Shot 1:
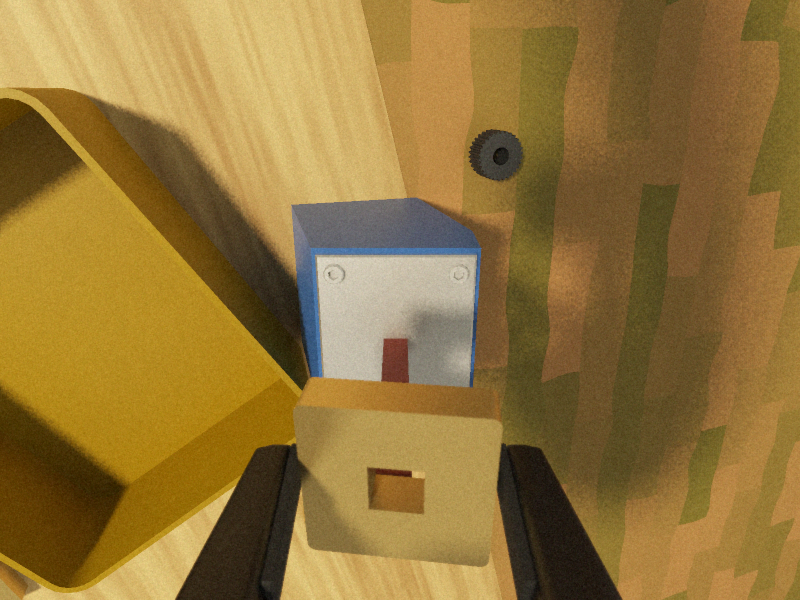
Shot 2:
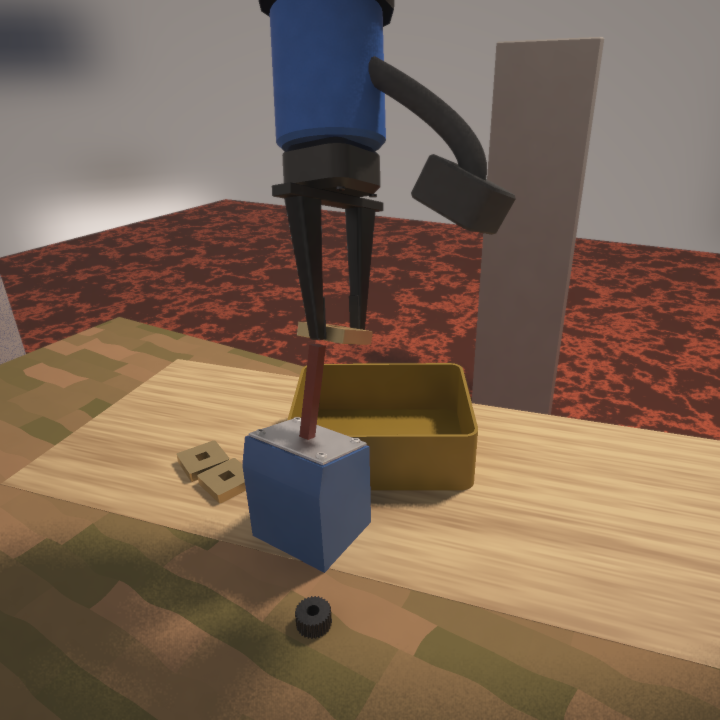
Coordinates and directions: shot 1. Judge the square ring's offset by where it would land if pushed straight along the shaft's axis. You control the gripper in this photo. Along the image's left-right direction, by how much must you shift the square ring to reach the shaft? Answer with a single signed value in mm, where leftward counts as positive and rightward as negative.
+1.5 mm
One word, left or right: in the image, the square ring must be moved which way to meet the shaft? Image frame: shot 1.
left
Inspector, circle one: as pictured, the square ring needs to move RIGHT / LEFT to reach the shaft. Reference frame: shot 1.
Left
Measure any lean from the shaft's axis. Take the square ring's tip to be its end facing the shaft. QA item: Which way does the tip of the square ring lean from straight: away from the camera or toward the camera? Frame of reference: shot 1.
The tip leans 4° toward the camera.
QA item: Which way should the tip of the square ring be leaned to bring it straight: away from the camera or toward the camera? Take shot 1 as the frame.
The tip should be leaned 4° away from the camera.
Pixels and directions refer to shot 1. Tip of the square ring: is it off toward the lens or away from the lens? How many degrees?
Toward the lens, 4°
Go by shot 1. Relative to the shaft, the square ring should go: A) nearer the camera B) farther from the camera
B
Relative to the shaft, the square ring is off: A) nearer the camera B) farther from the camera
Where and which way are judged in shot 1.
A
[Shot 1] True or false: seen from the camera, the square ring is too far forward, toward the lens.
True
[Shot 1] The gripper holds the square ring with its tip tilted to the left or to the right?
The tip is tilted to the right.
